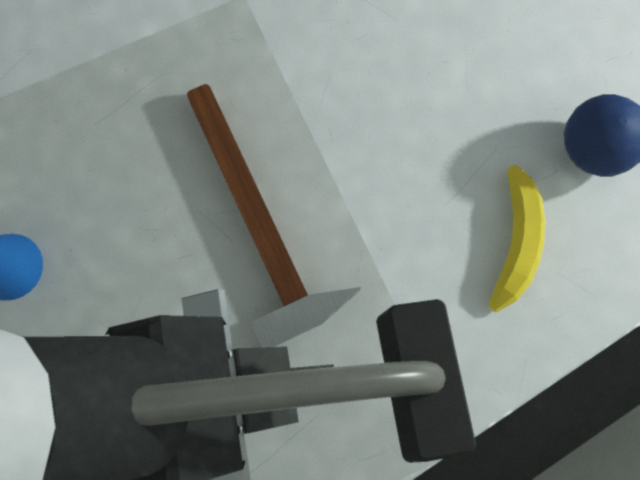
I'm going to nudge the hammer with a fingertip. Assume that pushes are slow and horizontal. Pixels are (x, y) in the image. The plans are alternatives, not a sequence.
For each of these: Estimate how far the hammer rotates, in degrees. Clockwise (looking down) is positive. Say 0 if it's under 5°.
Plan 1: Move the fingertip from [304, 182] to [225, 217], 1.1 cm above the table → -29
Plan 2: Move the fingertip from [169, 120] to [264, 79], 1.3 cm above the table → 22
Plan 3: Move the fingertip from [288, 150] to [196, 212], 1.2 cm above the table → -34
